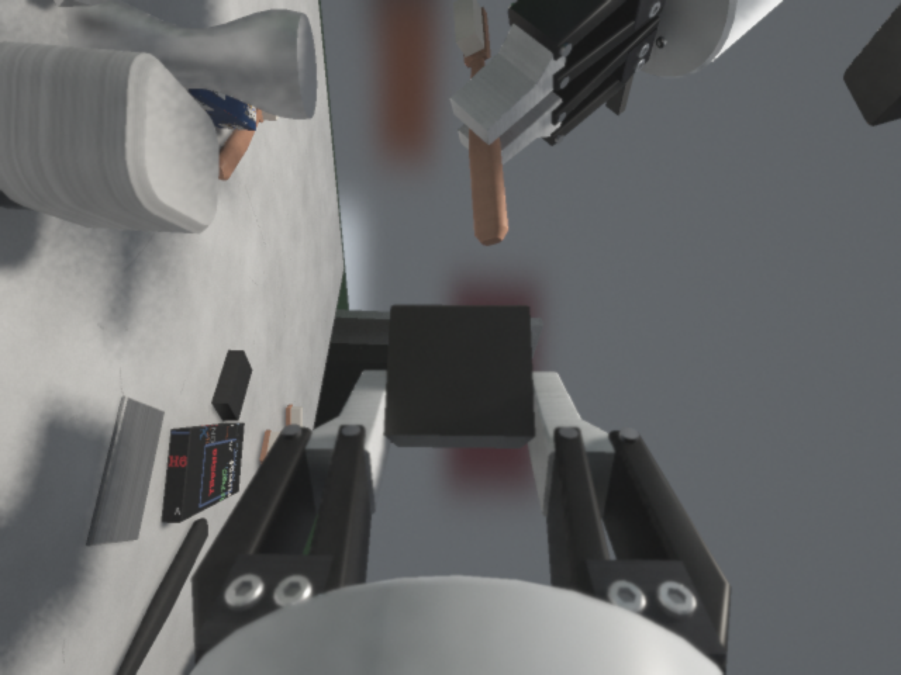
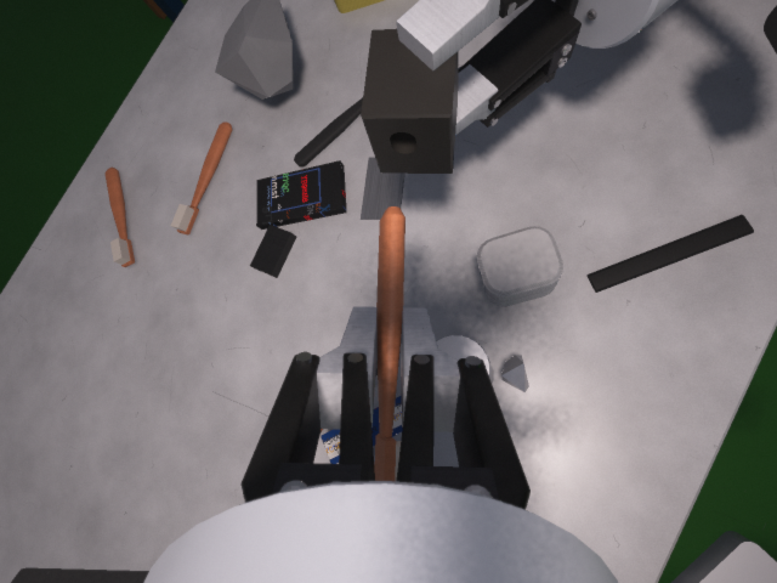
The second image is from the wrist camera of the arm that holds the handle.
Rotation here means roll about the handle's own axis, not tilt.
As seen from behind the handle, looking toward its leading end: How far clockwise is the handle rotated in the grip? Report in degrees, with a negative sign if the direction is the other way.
+19
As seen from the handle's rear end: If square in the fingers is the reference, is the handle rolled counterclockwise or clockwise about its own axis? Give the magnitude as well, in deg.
19 deg clockwise
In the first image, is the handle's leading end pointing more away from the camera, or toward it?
Toward
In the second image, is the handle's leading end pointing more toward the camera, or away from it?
Away
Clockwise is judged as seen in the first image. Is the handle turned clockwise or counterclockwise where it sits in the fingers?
Counterclockwise
